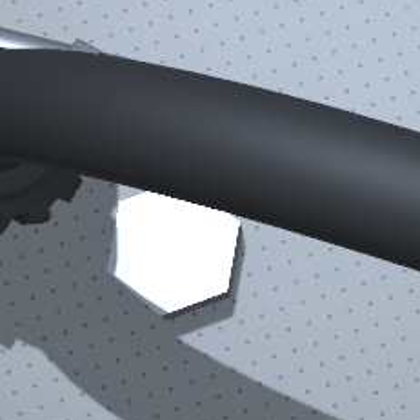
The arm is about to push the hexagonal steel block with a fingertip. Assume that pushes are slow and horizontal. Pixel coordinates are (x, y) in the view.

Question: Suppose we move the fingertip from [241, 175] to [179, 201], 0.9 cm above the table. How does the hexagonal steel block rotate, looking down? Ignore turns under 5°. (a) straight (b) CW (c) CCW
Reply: c

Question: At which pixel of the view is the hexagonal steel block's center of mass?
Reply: [176, 250]

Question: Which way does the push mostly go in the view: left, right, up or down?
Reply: left
